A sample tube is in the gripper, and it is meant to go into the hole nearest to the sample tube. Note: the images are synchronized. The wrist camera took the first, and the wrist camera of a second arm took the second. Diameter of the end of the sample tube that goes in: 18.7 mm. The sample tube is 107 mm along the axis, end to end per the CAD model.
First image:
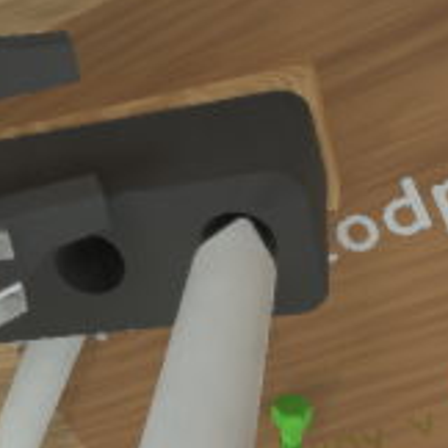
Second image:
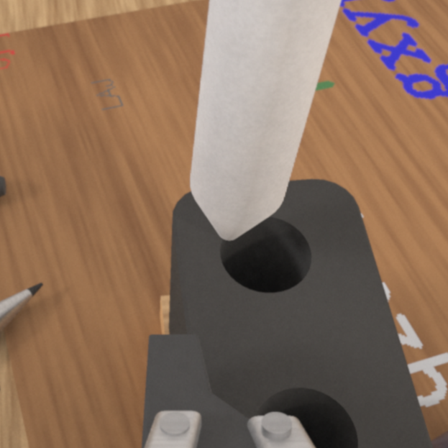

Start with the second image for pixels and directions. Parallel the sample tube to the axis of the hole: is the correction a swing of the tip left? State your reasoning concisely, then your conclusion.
Tip at [228, 231]
50 mm back along its center line: [262, 58]
If it were straight, that would be at [253, 52]
The difference has a component of 10.2 px right
At about 6.3 px/mm, that's 10.2 / 6.3 = 1.6 mm
Its rear end leans asin(1.6 / 50) = 2° that way, so its tip points left
Answer: No
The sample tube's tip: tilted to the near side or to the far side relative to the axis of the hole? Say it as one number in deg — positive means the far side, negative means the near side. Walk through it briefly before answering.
Tip at [228, 231]
50 mm back along its center line: [262, 58]
If it were straight, that would be at [253, 52]
The difference has a component of 4.8 px to the near side
At about 4.32 px/mm, that's 4.8 / 4.32 = 1.1 mm
Its rear end leans asin(1.1 / 50) = 1° that way, so its tip points to the far side
Answer: 1
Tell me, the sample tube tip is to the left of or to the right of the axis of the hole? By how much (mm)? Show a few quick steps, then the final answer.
Tip at [228, 231], hole at [265, 253]
Gap along the axis ≈ 4.2 mm
Pushed straight in, it lands at [227, 242]
Its miss has a component of 40.2 px left
Scale that way ≈ 4.64 px/mm
Offset = 40.2 / 4.64 = 8.7 mm
Answer: Left, 8.7 mm
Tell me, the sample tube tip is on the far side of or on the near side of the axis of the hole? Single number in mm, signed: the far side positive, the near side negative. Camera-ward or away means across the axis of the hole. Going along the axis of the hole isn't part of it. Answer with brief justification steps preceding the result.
The second image: tip at [228, 231], hole at [265, 253]
The first image: tip at [243, 226], hole at [237, 245]
Let g be the gap along the axis, d the offset away from the second image's camera, and s the offset to the right in the second image
s ≈ -8.7 mm
In the second image it looks 2.9 mm out along the axis: 0.56 g + 0.83 d + 0.04 s = 2.9
In the first image it looks 0.5 mm across the axis (right is positive): 1.0 d + 0.07 s = 0.5
Solving: g = 4.2 mm, d = 1.1 mm
Answer: 1.1
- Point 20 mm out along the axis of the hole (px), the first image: [229, 295]
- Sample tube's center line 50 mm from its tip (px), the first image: [210, 381]
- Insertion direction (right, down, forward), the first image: [0.19, -0.40, 0.90]
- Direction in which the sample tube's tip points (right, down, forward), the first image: [0.22, -0.42, 0.88]
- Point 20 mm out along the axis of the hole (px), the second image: [278, 197]
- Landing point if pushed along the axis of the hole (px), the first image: [244, 217]
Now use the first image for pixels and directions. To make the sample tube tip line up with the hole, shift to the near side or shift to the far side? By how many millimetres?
Far side, 8.7 mm
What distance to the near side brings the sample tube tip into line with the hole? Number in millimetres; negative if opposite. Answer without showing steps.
-8.7
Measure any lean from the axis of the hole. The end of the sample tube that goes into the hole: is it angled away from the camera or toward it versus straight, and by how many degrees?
Toward the camera, 2°
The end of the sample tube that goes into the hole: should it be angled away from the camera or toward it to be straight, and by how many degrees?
Away from the camera, 2°
